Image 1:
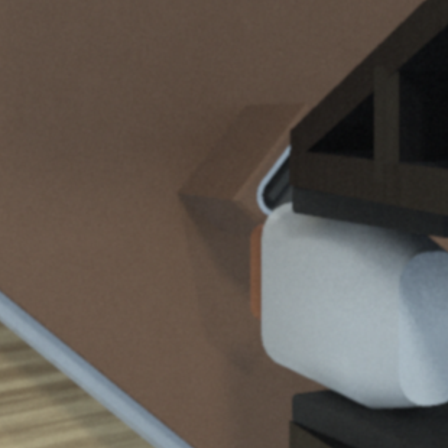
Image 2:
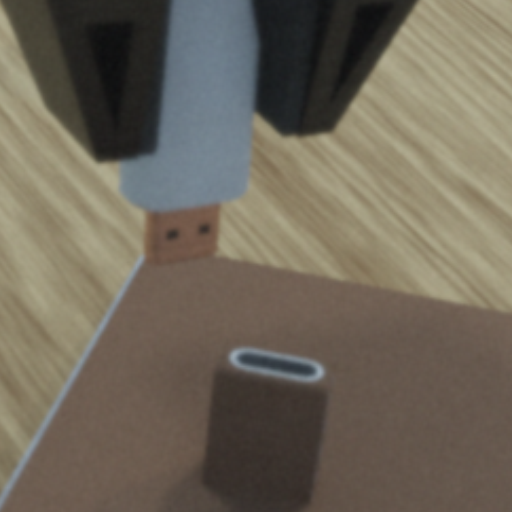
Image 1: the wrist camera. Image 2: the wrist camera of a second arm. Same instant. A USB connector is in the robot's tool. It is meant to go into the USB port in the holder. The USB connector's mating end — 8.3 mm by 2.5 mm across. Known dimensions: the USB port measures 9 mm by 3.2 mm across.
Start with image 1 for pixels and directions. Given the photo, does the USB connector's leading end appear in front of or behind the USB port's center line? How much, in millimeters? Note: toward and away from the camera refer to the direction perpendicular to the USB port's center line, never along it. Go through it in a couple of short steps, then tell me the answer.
Image 1: tip at [262, 271], USB port at [294, 172]
Image 2: tip at [181, 256], USB port at [276, 364]
Let g be the gap along the axis, d the offset away from image 1's camera, and s the offset downward in image 1
s ≈ 9.4 mm
In image 1 it looks -2.1 mm out along the axis: 0.44 g + 0.89 d - 0.08 s = -2.1
In image 2 it looks 9.7 mm out along the axis: 0.86 g - 0.45 d - 0.22 s = 9.7
Solving: g = 10.2 mm, d = -6.6 mm
Answer: in front, 6.6 mm

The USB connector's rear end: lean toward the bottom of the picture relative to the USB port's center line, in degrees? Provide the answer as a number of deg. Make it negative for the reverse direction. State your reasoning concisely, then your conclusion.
Tip at [262, 271]
20 mm back along its center line: [372, 308]
If it were straight, that would be at [378, 299]
The difference has a component of 8.9 px toward the bottom of the picture
At about 13.88 px/mm, that's 8.9 / 13.88 = 0.6 mm
Its rear end leans asin(0.6 / 20) = 2° that way, so its tip points toward the top of the picture
Answer: 2

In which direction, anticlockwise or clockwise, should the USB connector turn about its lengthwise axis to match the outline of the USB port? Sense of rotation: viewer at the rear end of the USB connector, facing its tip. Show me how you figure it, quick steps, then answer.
Across its tip, its midline runs from [262, 224] to [262, 318]
Matched to the USB port, that would run from [290, 234] to [233, 309]
So it's rolled about 41° anticlockwise
Answer: clockwise

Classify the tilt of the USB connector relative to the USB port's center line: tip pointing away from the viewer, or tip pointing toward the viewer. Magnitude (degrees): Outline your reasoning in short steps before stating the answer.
If it were straight, the USB connector would be seen about 26° from end-on
It's seen about 25° from end-on
Its rear end leans 26 - 25 = 1° toward the viewer, so its tip points away from the viewer
Answer: away, 1°
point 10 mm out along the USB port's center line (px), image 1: [343, 175]
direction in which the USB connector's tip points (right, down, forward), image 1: [-0.40, 0.00, 0.92]
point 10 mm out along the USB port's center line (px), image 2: [288, 281]
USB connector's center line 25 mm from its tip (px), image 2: [193, 15]
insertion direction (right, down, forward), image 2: [-0.17, 0.82, 0.54]
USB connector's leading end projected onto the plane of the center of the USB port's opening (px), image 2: [173, 340]
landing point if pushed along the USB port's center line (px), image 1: [217, 260]

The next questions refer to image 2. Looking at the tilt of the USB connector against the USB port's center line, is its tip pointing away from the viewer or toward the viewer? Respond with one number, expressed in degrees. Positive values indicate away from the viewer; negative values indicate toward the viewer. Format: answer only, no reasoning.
0
